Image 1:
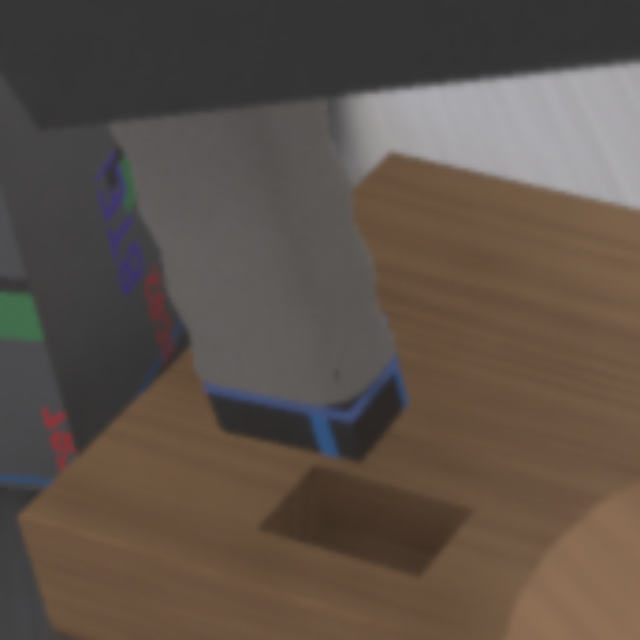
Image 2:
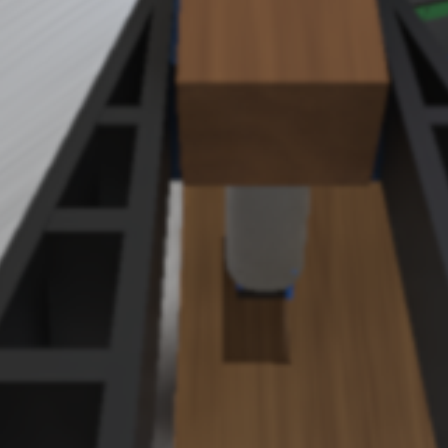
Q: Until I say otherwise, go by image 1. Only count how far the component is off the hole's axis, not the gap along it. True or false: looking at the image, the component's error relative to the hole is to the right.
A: False
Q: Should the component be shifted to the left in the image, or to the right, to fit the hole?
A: It should be shifted to the right.
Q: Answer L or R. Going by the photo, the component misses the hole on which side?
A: L
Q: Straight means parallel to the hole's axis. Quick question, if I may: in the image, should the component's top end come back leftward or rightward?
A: It should come back 5° rightward.
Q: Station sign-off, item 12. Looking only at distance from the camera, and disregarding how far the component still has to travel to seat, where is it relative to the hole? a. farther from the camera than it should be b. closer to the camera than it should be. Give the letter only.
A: a
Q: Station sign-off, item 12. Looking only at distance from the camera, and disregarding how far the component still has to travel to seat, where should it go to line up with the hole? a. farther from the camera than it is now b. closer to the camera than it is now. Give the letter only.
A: b
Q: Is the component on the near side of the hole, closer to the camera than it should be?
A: No
